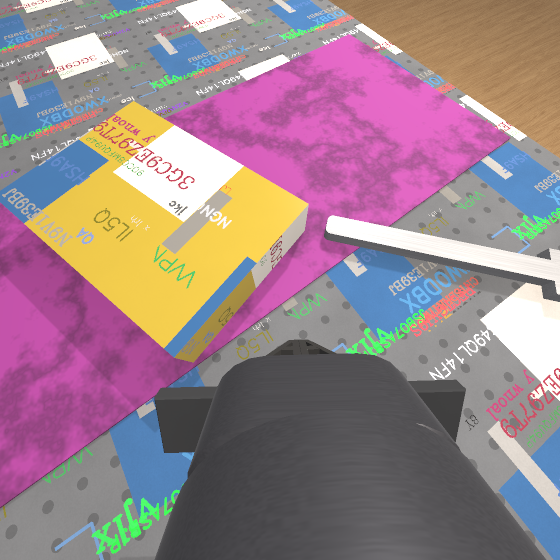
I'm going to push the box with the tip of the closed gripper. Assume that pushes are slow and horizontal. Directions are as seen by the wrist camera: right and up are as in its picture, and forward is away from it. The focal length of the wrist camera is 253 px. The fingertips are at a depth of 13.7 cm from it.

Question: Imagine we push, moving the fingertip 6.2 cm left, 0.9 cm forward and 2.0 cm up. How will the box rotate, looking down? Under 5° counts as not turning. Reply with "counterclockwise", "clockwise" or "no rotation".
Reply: clockwise
